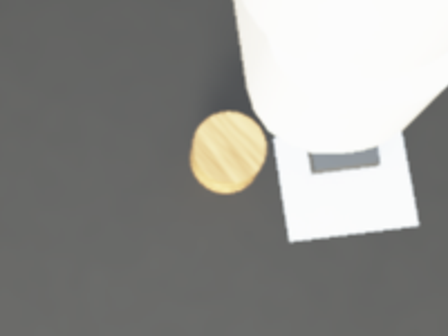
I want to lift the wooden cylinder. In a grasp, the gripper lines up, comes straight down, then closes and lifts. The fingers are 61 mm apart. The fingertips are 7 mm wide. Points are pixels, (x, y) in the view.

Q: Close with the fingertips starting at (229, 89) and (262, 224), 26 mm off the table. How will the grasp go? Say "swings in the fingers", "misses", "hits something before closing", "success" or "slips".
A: misses
